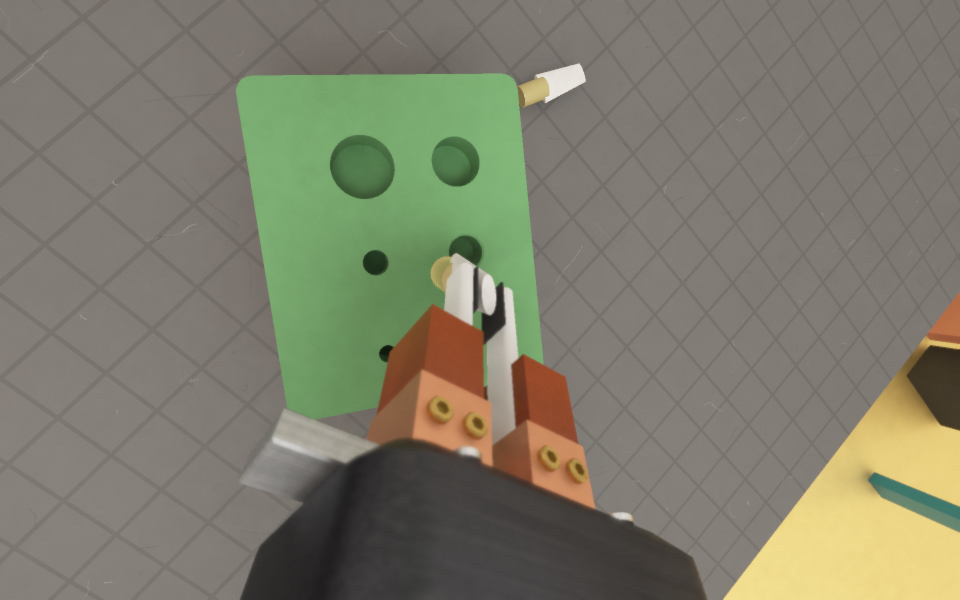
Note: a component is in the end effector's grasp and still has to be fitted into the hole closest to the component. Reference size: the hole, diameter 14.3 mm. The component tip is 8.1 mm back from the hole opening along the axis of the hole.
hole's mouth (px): [466, 252]
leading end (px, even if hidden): [446, 273]
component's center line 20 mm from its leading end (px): [461, 280]
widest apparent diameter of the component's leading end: 32 px
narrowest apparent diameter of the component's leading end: 31 px
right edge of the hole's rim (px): [482, 252]
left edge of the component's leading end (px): [431, 273]
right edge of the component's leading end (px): [462, 272]
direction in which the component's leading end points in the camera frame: [-0.33, -0.19, 0.93]
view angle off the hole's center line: 14°
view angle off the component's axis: 17°
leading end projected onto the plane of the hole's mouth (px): [443, 272]
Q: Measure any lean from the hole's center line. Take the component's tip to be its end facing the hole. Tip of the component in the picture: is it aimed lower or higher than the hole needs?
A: higher
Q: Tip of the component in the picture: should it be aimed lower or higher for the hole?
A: lower
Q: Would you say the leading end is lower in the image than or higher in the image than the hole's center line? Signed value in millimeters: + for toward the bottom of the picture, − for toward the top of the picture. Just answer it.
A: 8
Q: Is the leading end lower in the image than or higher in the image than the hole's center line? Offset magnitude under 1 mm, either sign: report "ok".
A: lower
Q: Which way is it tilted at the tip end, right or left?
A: left
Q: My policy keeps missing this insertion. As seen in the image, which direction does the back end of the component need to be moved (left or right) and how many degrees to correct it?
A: Left, 4 degrees
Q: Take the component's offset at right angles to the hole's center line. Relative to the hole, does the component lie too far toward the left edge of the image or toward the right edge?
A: It lies too far toward the left edge.
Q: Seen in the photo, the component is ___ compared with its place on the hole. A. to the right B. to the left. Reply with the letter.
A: B
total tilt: 7°
